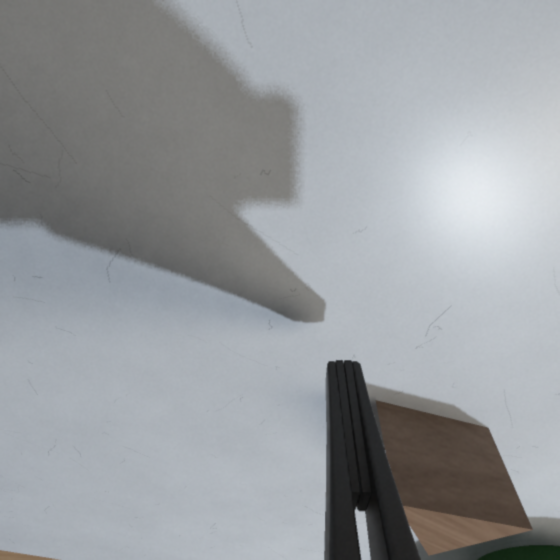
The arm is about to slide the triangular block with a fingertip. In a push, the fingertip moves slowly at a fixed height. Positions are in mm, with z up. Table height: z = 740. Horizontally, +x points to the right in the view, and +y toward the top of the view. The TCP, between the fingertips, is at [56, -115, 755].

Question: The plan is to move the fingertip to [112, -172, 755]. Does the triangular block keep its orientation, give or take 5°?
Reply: No.
